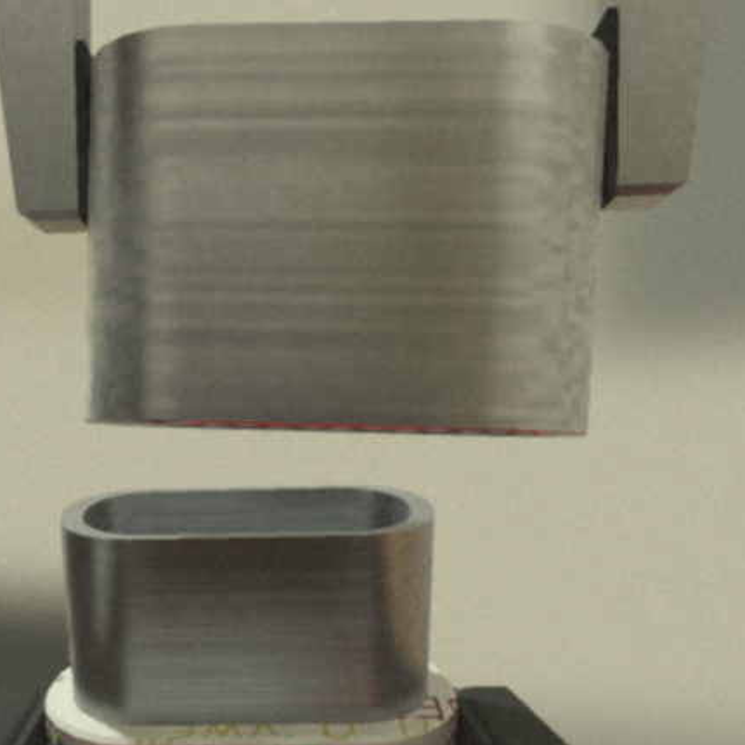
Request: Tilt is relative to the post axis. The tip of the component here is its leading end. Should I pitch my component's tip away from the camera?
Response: Yes.
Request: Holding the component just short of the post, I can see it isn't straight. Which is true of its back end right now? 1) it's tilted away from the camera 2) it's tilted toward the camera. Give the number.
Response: 1
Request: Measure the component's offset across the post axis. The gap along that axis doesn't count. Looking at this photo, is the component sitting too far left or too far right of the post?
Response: It's sitting too far right.
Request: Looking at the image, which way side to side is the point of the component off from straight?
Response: Left
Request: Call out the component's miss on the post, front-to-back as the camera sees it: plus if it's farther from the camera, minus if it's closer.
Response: -10.9 mm
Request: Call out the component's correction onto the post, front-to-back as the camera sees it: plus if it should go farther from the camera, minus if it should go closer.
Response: +10.9 mm
